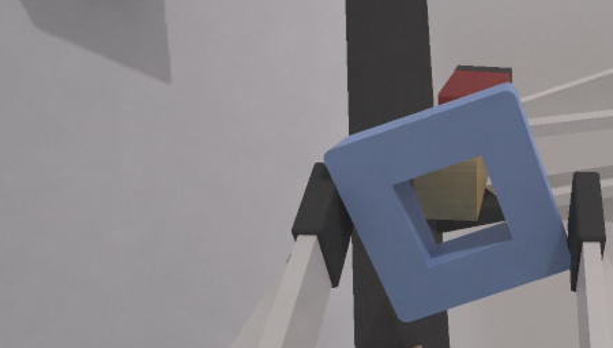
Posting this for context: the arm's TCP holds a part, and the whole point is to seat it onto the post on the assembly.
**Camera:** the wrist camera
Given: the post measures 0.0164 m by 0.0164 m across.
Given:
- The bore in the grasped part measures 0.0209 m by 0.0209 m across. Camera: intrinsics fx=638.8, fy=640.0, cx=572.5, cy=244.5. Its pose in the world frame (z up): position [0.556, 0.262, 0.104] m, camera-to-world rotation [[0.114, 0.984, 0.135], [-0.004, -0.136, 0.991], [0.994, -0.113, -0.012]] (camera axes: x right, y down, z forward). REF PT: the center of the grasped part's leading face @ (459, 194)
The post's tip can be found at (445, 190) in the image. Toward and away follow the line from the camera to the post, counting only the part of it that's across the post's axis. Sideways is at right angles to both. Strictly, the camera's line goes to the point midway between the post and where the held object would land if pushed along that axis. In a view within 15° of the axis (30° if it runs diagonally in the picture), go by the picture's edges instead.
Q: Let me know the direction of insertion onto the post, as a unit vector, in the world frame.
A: [-0.30, 0.95, 0.00]

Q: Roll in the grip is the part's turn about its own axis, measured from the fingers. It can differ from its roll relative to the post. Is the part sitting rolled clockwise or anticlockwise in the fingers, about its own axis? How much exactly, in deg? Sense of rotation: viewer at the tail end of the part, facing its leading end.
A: Anticlockwise, 21 degrees

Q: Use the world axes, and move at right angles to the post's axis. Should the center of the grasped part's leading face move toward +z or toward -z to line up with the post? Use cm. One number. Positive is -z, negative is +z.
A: 0.5

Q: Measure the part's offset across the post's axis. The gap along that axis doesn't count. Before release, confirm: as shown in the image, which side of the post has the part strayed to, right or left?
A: Right

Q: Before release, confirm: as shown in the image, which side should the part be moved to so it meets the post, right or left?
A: Left

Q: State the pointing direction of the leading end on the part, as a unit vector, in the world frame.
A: [-0.23, 0.97, -0.05]

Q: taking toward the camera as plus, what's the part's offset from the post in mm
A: +4 mm

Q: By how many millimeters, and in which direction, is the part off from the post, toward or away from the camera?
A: 4 mm toward the camera

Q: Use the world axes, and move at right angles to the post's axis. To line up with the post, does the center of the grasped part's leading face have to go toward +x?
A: Yes

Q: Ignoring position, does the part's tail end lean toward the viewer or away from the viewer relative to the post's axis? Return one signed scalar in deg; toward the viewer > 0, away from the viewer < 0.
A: 5

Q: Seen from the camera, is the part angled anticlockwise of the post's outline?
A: Yes

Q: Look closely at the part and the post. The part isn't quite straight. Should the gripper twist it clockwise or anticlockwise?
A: clockwise
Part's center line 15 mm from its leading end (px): (454, 212)
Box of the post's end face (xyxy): [412, 159, 477, 220]

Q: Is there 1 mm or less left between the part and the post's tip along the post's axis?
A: No
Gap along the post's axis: 0.7 cm
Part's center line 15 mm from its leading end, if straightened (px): (451, 217)
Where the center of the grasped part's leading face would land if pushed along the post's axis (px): (463, 183)
